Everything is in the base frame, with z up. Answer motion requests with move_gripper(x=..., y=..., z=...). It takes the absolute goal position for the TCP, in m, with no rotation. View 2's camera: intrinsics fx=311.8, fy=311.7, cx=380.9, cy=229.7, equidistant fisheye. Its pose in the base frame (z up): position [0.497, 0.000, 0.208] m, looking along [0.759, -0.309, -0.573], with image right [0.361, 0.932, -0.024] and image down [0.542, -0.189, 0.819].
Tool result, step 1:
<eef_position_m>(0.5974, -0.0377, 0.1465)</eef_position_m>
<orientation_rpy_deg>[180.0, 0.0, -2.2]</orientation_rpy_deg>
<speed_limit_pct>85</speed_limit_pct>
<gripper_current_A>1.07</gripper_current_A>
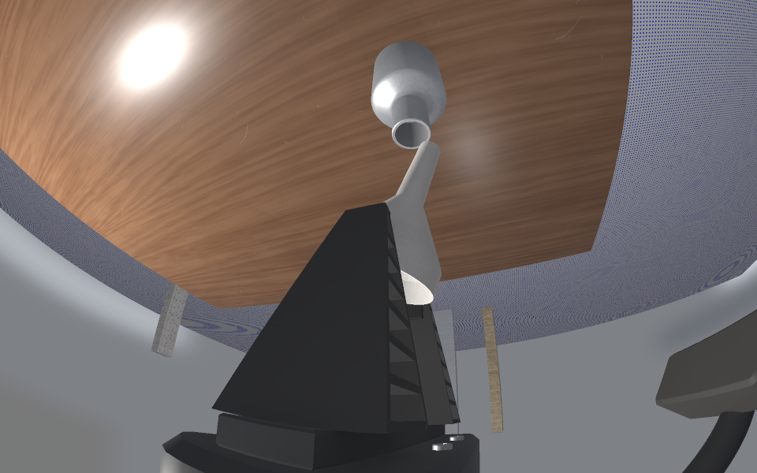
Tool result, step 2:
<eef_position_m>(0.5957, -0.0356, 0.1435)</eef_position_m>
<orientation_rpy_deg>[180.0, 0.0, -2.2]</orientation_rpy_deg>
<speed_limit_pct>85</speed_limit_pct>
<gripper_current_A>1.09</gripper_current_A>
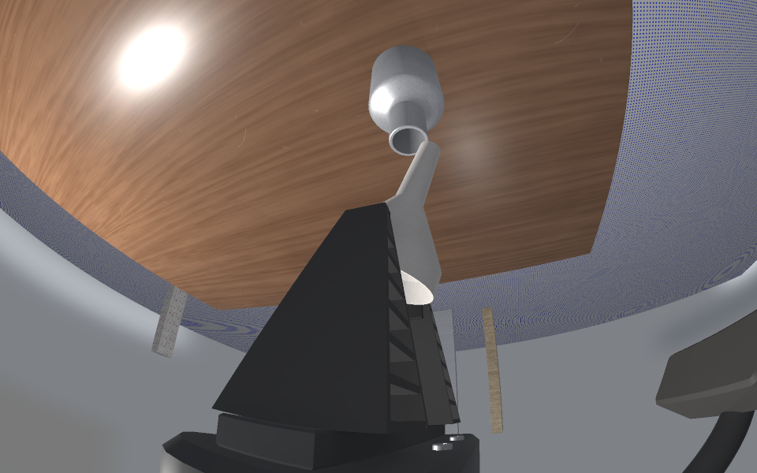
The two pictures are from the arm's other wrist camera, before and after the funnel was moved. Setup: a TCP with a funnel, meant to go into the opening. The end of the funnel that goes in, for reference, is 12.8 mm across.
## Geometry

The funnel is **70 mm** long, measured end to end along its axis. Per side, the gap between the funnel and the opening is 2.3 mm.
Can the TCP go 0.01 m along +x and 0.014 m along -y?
move_gripper(x=0.6057, y=-0.0496, z=0.1435)
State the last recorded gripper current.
1.09 A
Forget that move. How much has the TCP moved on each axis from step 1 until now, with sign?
(-0.0017, 0.0021, -0.0030)
